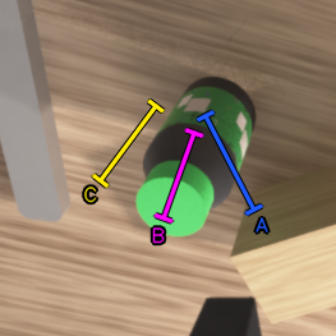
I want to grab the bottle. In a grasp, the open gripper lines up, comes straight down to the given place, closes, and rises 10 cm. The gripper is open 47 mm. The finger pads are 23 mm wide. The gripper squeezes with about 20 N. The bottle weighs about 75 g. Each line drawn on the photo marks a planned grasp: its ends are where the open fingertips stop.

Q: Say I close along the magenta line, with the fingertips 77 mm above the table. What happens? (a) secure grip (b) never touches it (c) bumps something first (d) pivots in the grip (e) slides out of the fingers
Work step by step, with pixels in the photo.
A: Open fingertips: (163, 218) and (194, 132)
Way in: clear.
The fingers overlap it by 22 mm from their tips.
Width at the pads: 31 mm
Once gripped, the pads press on it about 25° from head-on.
Weight: about 75 g
Center of mass: (200, 149), 3 mm horizontally from the middle of where it's gripped
The pads can hold that.
Answer: a
